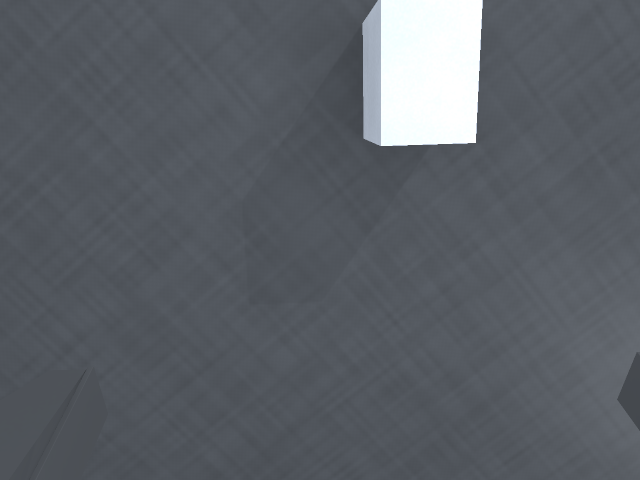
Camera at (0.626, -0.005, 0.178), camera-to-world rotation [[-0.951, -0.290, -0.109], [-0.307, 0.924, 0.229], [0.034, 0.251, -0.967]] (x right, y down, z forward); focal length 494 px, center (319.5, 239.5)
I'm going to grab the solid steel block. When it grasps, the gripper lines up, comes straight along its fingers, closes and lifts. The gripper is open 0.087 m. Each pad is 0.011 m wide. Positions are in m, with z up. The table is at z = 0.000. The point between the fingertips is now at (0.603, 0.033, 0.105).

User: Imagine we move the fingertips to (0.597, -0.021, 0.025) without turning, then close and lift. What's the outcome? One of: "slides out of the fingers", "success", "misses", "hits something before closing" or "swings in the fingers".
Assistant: success

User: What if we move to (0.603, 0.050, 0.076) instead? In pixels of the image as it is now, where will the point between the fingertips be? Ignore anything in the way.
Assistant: (327, 380)

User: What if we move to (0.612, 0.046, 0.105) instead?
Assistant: (291, 436)
